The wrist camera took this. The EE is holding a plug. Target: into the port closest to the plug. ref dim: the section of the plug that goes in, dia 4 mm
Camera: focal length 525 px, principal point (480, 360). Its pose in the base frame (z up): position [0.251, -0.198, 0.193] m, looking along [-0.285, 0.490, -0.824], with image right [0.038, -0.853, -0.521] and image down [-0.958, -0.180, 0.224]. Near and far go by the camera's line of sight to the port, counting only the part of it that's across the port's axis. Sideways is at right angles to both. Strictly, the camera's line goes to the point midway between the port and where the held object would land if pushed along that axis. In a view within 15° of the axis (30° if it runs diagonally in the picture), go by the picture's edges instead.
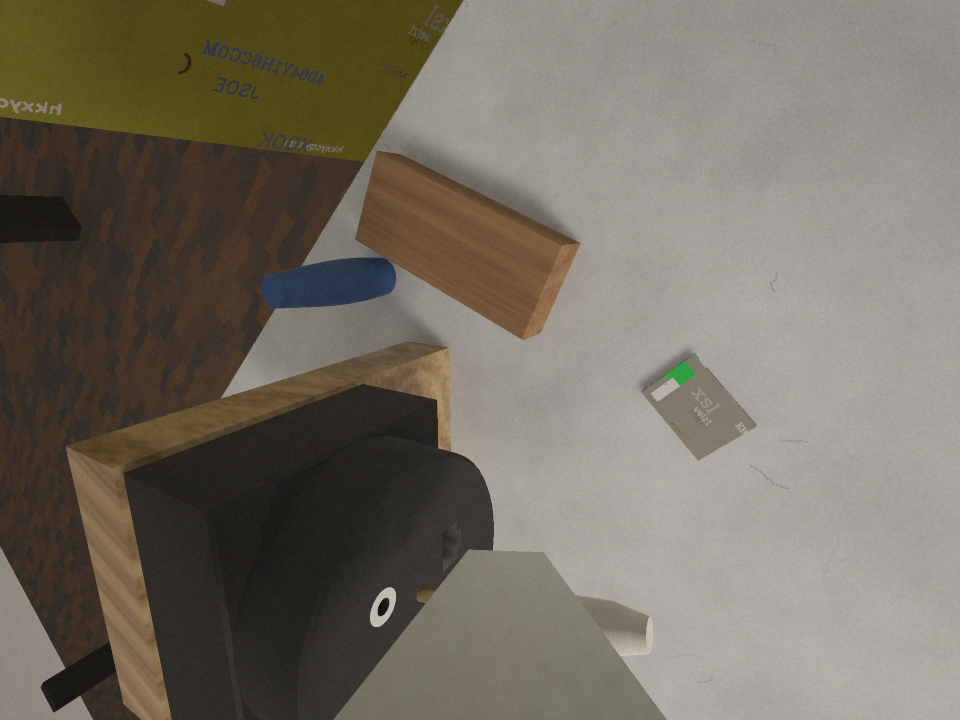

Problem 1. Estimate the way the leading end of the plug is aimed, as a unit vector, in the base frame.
[-0.23, 0.97, 0.07]
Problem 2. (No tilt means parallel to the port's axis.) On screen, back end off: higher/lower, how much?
Higher, 10°
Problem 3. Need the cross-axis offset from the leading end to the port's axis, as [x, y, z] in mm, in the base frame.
[-6.2, -0.3, 2.7]
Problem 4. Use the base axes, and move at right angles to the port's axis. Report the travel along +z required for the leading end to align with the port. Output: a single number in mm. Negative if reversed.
+3
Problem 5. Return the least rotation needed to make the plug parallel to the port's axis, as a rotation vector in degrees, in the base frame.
[-4, 0, -11]
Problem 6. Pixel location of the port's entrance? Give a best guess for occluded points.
(383, 606)
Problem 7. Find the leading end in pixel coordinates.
(419, 592)
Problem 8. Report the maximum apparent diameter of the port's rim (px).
20
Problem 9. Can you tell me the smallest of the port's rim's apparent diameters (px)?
10
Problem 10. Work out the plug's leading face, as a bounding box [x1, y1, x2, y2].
[415, 585, 422, 598]
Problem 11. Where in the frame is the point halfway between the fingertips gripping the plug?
(505, 599)
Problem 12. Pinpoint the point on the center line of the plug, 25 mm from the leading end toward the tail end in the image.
(515, 610)
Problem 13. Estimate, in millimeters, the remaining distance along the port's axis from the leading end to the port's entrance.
9 mm
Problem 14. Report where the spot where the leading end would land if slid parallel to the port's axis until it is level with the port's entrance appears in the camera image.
(389, 578)
